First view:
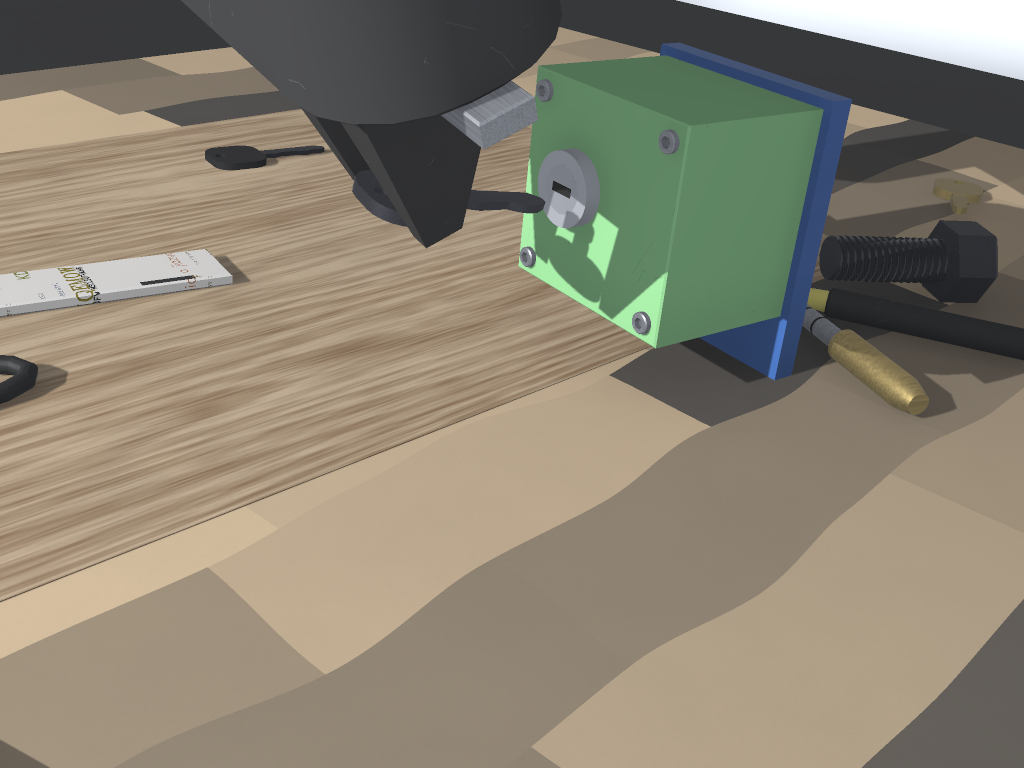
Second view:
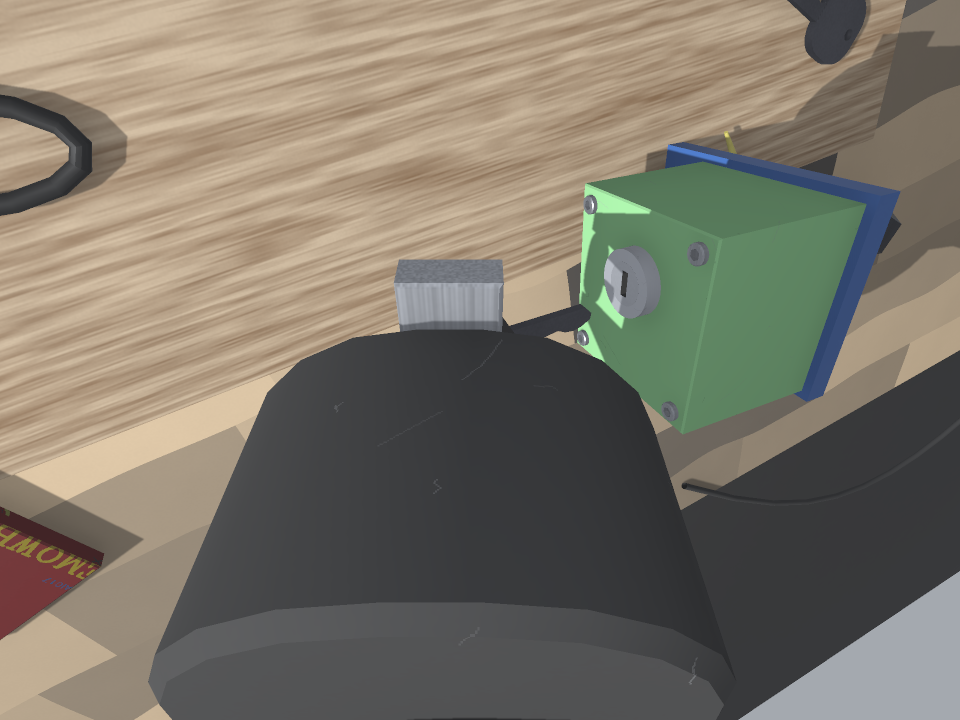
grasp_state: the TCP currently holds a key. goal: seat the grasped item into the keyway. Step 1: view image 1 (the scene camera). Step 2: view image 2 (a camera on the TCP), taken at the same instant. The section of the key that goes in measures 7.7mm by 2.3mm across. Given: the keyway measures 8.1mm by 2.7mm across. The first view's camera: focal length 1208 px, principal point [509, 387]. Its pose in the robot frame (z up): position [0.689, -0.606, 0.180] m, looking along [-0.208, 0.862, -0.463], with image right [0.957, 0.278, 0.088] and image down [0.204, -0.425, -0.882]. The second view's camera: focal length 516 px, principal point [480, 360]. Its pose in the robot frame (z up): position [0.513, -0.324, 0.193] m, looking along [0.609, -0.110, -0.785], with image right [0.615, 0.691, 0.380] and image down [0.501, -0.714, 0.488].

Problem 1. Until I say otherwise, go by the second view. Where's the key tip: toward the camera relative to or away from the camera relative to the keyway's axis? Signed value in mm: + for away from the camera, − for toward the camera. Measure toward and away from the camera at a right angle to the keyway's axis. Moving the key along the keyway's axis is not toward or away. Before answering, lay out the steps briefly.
The second view: tip at [588, 313], keyway at [624, 284]
The first view: tip at [542, 203], keyway at [561, 189]
Let g be the gap along the axis, d the offset away from the second view's camera, and s the offset downward in the second view
s ≈ 5.9 mm
In the second view it looks 12.1 mm out along the axis: 0.83 g + 0.56 d - 0.01 s = 12.1
In the first view it looks 2.9 mm across the axis (down is positive): 0.99 d - 0.15 s = 2.9
Solving: g = 12.1 mm, d = 3.8 mm
Final answer: 3.8

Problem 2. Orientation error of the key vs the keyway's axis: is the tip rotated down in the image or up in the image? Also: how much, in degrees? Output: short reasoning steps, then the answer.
Tip at [588, 313]
20 mm back along its center line: [534, 331]
If it were straight, that would be at [528, 329]
The difference has a component of 2.6 px down in the image
At about 3.46 px/mm, that's 2.6 / 3.46 = 0.8 mm
Its tail end leans asin(0.8 / 20) = 2° that way, so its tip points up in the image
Final answer: up, 2°

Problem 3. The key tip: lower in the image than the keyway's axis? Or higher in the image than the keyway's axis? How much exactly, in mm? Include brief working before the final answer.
Tip at [588, 313], keyway at [624, 284]
Gap along the axis ≈ 12.1 mm
Pushed straight in, it lands at [622, 304]
Its miss has a component of 19.4 px down in the image
Scale that way ≈ 3.28 px/mm
Offset = 19.4 / 3.28 = 5.9 mm
Final answer: lower, 5.9 mm

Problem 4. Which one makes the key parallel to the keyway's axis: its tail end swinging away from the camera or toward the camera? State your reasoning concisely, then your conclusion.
Tip at [588, 313]
20 mm back along its center line: [534, 331]
If it were straight, that would be at [528, 329]
The difference has a component of 4.1 px toward the camera
At about 1.37 px/mm, that's 4.1 / 1.37 = 3.0 mm
Its tail end leans asin(3.0 / 20) = 9° that way, so its tip points away from the camera
Final answer: away

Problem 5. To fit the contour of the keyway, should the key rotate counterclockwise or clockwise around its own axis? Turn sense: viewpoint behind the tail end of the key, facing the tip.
counterclockwise

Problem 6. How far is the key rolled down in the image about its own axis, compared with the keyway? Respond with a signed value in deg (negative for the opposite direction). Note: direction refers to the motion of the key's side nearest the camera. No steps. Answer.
9
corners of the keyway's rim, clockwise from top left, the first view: [553, 180], [571, 189], [570, 198], [552, 189]
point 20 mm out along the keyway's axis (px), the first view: [502, 198]
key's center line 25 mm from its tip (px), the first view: [463, 200]
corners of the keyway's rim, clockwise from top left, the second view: [622, 270], [628, 273], [625, 298], [620, 294]
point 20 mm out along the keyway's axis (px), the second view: [566, 299]
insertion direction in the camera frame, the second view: [0.92, -0.26, 0.29]
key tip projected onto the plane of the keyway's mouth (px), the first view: [577, 198]
